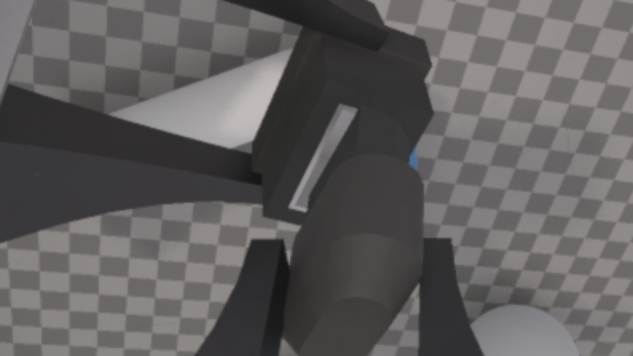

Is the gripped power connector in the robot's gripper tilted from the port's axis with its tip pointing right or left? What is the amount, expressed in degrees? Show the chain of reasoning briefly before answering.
Tip at (362, 161)
30 mm back along its center line: (347, 309)
If it were straight, that would be at (383, 299)
The difference has a component of 37.6 px left
At about 7.48 px/mm, that's 37.6 / 7.48 = 5.0 mm
Its rear end leans asin(5.0 / 30) = 10° that way, so its tip points right
So: right, 10°
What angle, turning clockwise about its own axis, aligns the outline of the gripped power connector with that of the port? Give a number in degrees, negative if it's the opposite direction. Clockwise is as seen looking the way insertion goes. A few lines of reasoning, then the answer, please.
Across its tip, its midline runs from (333, 150) to (389, 171)
Matched to the port, that would run from (333, 150) to (390, 171)
So it's rolled about 0°
So: 0
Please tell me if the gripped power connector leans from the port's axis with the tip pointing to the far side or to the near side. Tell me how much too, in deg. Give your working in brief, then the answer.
If it were straight, the gripped power connector would be seen about 39° from end-on
It's seen about 42° from end-on
Its rear end leans 42 - 39 = 3° to the far side, so its tip points to the near side
So: near side, 3°
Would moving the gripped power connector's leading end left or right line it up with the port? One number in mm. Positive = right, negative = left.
-2.8
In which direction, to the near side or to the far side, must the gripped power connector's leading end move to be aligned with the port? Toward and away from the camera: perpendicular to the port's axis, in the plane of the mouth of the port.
far side
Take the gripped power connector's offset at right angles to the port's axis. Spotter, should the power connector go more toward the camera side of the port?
No
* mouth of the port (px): (345, 166)
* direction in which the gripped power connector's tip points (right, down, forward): [0.00, -0.68, 0.73]
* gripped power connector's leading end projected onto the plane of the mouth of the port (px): (357, 129)
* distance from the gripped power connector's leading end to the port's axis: 8.2 mm
